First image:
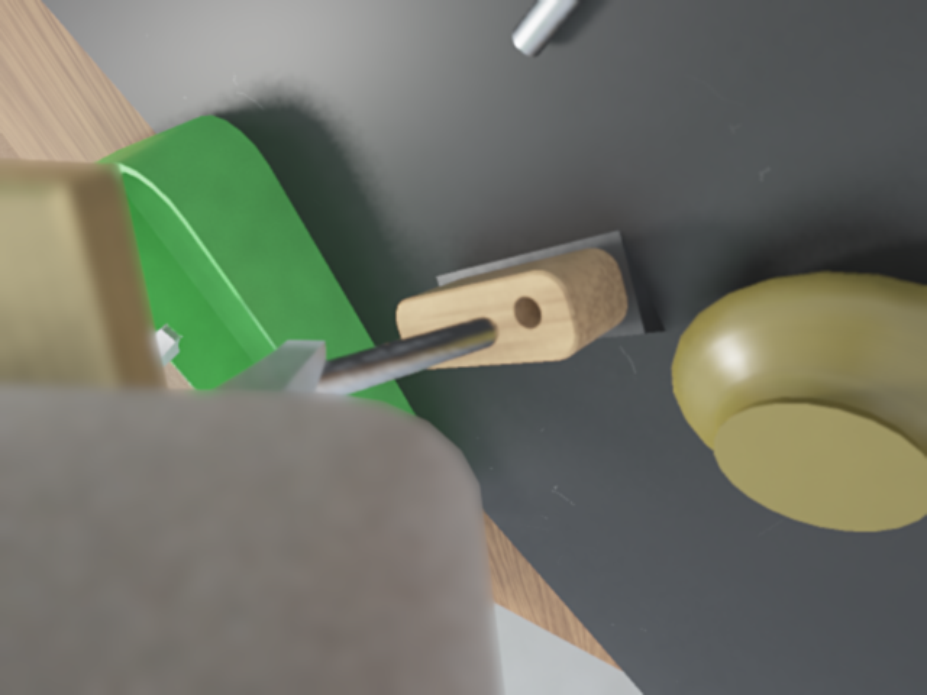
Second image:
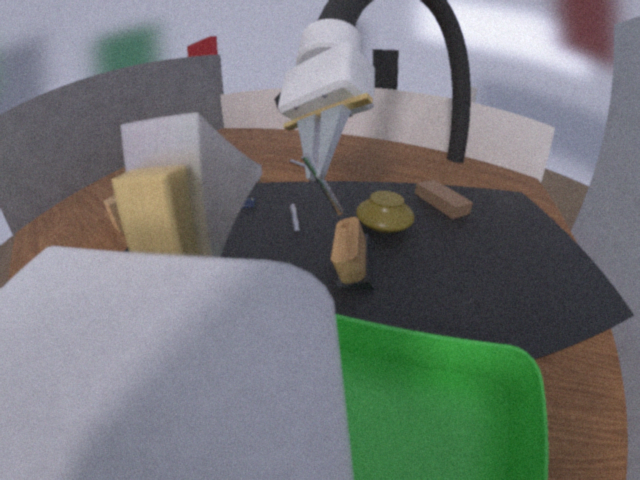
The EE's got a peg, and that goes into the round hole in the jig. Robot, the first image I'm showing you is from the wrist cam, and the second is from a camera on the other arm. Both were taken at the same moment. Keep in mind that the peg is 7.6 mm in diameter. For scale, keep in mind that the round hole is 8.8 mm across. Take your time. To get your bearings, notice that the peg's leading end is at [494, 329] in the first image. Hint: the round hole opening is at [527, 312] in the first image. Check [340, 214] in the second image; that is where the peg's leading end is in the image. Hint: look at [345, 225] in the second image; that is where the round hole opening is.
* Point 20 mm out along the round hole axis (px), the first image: [476, 338]
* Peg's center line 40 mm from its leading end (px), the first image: [342, 375]
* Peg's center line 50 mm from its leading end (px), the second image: [314, 171]
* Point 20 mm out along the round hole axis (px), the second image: [338, 207]
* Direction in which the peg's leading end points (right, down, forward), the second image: [0.48, 0.67, 0.57]
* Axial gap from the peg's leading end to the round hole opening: 13.0 mm
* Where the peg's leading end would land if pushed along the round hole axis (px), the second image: [345, 225]
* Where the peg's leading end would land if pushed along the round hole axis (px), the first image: [526, 312]
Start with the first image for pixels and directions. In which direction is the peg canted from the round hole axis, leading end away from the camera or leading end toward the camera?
Toward
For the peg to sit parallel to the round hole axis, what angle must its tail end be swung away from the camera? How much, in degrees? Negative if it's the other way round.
-6
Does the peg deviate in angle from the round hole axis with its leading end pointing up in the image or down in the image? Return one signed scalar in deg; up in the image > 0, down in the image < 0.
-8
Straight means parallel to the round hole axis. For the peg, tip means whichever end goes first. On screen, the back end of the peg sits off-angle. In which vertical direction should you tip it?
Down
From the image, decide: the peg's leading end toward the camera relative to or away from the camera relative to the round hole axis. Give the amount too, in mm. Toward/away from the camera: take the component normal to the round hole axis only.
Away, 0.1 mm
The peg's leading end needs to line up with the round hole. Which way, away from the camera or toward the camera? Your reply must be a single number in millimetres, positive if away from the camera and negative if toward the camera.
-0.1
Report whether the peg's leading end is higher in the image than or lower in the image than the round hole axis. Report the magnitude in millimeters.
Higher, 0.1 mm
